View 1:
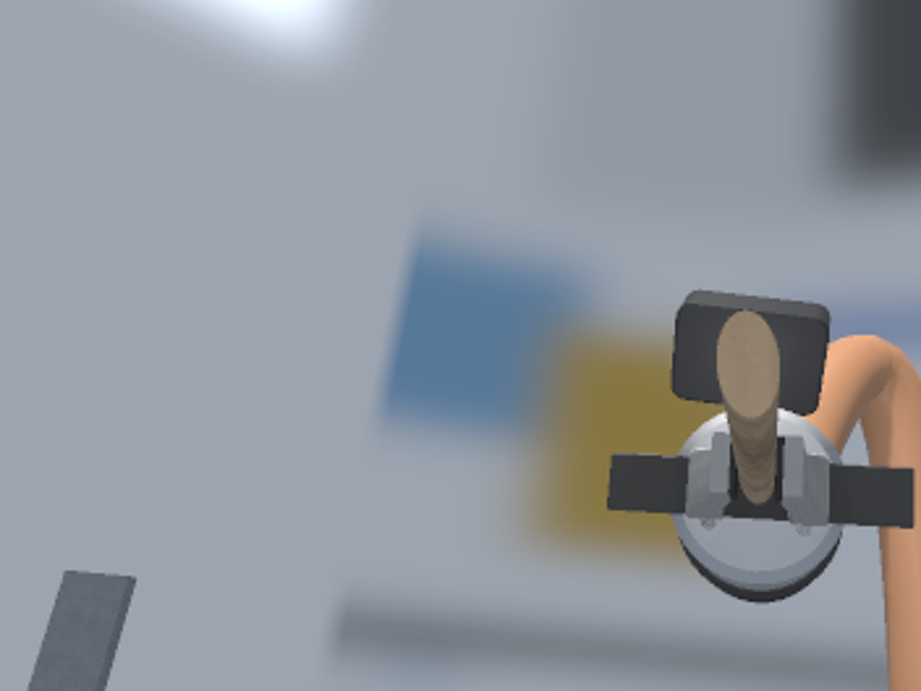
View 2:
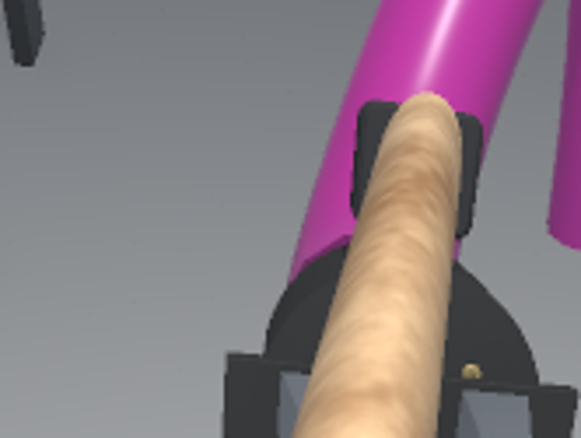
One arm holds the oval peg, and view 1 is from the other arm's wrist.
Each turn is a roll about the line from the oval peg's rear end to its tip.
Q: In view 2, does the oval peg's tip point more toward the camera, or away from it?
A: Away
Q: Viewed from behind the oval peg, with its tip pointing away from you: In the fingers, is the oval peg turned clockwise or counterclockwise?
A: Clockwise
